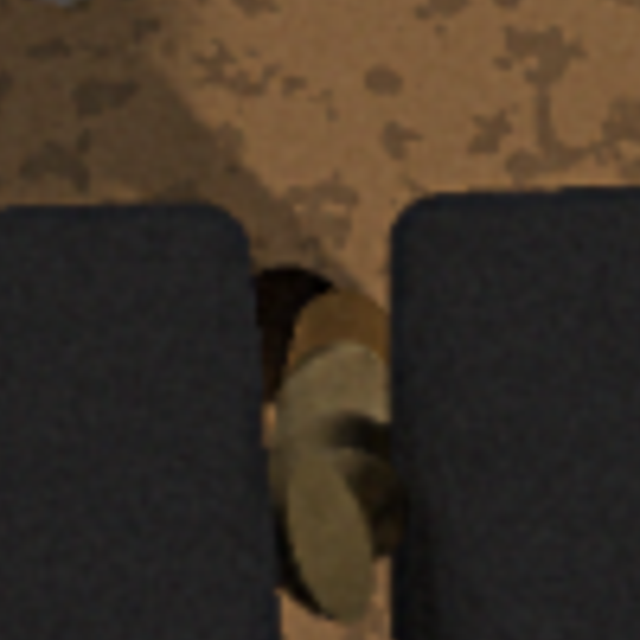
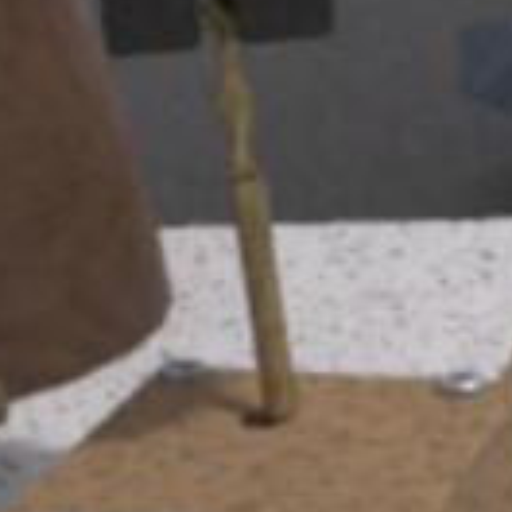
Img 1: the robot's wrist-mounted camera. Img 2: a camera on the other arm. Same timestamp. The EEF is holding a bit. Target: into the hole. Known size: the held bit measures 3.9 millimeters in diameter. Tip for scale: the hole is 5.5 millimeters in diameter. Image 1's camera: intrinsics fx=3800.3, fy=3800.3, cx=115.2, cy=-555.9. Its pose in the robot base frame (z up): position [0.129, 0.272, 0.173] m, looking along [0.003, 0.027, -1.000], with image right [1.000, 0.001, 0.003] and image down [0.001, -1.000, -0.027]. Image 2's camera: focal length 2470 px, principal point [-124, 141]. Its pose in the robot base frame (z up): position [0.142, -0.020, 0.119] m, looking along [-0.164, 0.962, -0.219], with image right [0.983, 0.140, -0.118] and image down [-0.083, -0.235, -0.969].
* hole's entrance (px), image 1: [286, 337]
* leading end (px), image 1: [344, 339]
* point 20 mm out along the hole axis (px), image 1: [314, 461]
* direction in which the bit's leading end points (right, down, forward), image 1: [0.06, 0.16, 0.99]
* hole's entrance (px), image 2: [262, 420]
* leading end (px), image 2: [282, 415]
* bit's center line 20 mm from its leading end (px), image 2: [254, 237]
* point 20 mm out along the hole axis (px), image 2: [247, 246]
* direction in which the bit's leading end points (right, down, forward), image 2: [0.17, 0.98, 0.08]
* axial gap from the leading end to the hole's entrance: 0.4 mm
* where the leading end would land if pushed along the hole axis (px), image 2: [282, 419]
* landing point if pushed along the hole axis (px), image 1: [343, 337]
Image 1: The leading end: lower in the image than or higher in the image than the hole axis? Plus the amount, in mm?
0.0 mm
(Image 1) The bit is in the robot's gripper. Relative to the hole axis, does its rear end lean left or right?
left
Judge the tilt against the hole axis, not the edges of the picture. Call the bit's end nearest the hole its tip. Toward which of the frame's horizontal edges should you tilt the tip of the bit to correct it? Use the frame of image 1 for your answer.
Toward the top edge
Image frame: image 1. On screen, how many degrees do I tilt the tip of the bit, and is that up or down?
7°, up
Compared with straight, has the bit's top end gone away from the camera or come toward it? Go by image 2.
Away
